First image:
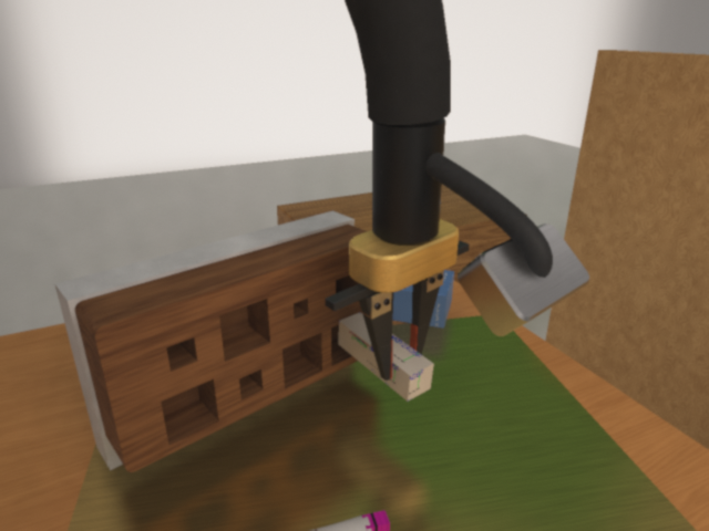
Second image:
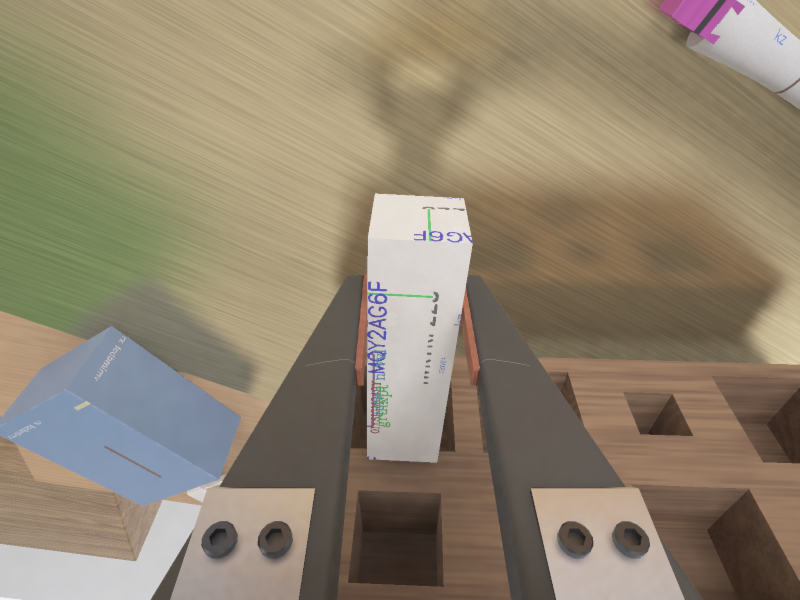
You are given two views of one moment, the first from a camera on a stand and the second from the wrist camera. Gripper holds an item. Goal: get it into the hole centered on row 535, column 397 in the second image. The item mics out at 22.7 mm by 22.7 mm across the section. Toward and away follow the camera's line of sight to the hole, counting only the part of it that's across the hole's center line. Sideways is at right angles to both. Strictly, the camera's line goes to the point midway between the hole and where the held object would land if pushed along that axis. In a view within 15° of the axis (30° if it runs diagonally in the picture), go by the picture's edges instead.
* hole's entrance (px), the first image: [348, 290]
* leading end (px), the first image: [350, 327]
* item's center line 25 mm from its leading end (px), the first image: [369, 343]
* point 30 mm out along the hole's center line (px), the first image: [374, 304]
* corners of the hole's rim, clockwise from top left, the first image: [335, 280], [361, 270], [360, 299], [335, 310]
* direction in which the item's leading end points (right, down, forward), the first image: [-0.62, -0.39, 0.69]
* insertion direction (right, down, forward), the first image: [-0.65, -0.32, 0.69]
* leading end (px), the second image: [402, 431]
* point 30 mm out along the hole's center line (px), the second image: [397, 483]
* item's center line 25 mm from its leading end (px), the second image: [406, 381]
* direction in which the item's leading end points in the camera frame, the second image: [-0.05, 0.80, 0.60]
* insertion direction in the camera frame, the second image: [0.00, 0.75, 0.66]
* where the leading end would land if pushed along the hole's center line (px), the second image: [402, 434]
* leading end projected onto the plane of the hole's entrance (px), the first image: [348, 326]
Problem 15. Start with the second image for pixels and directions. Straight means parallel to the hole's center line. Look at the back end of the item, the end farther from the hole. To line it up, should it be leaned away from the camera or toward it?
Toward it
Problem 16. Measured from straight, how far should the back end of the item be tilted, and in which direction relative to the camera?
4°, toward the camera
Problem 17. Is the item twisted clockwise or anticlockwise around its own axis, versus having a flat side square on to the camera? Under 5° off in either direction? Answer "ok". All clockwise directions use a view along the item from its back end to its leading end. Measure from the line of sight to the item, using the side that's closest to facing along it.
ok
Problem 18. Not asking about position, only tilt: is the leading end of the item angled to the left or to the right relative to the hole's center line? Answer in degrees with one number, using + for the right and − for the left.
-3
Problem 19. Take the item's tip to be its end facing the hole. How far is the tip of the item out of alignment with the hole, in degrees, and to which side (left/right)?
3 degrees, left
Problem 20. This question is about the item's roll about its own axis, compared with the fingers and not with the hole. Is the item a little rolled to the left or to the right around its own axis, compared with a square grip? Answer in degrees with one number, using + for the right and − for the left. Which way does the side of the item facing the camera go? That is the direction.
-1
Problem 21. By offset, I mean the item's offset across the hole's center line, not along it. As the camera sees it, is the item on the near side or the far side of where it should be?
the far side
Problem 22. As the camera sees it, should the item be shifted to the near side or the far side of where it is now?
the near side
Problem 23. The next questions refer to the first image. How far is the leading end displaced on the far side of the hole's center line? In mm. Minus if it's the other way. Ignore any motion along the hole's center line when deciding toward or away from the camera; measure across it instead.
+21.6
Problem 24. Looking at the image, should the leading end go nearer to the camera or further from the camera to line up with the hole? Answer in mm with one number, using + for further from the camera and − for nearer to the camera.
-21.6
